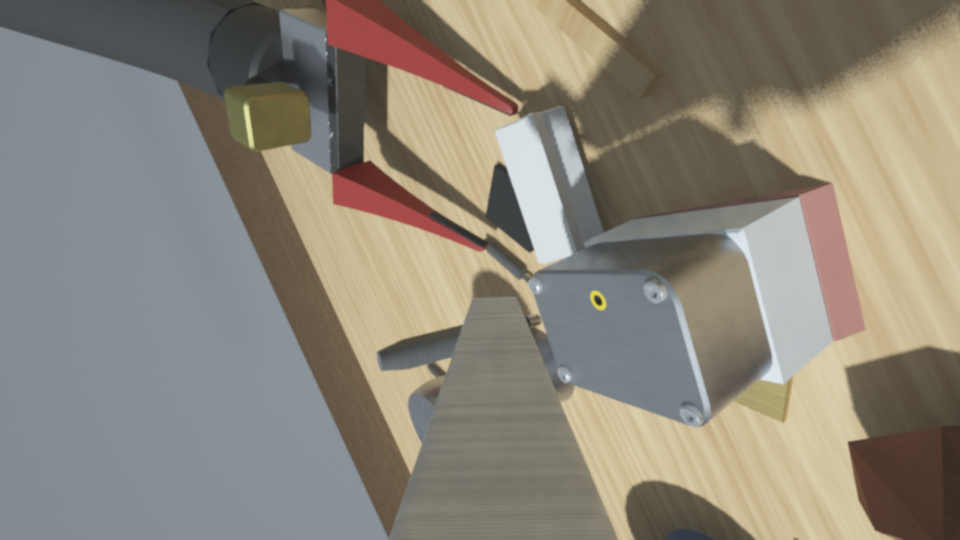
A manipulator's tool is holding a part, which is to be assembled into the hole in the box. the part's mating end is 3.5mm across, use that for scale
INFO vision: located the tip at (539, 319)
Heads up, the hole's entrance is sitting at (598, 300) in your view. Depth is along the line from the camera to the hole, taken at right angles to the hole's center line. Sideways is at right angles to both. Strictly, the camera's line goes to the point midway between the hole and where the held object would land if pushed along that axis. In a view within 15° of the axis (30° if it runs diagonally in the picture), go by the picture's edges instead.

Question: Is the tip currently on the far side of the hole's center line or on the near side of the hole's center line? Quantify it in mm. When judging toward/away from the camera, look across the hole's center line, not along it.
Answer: Far side, 4.4 mm

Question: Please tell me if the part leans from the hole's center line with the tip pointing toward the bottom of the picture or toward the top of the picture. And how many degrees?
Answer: Down, 11 deg

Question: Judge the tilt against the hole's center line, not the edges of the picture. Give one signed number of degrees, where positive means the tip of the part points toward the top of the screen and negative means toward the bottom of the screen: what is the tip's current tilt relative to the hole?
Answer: -11

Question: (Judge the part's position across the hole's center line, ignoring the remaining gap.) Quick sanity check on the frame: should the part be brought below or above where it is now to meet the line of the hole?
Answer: Below
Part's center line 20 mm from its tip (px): (480, 334)
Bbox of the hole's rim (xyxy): [593, 294, 602, 306]
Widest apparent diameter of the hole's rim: 13 px
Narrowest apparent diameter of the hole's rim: 7 px
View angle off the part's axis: 61 deg
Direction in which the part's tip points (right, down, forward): [0.90, -0.17, 0.41]
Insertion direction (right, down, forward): [0.83, -0.35, 0.43]
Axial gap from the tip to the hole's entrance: 19.2 mm
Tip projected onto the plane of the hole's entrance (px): (585, 294)
